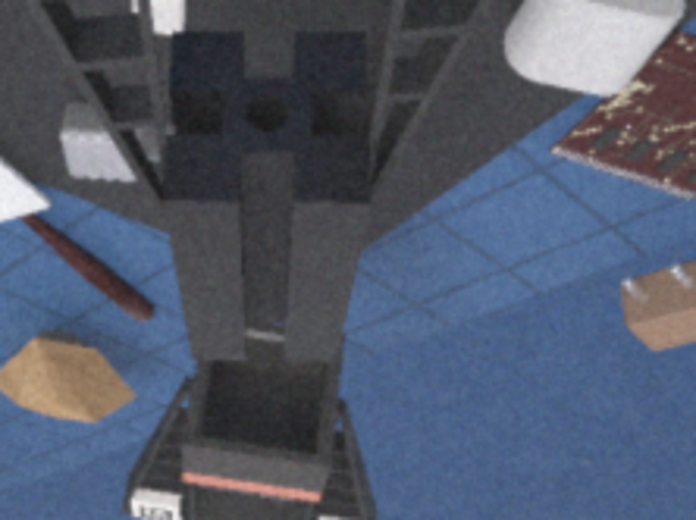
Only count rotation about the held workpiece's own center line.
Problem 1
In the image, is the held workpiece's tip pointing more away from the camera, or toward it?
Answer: away

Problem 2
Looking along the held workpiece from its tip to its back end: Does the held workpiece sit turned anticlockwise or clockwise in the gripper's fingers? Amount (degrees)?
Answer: anticlockwise, 7.9°

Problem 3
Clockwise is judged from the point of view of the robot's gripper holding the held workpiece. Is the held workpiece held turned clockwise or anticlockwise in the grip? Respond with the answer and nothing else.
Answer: clockwise
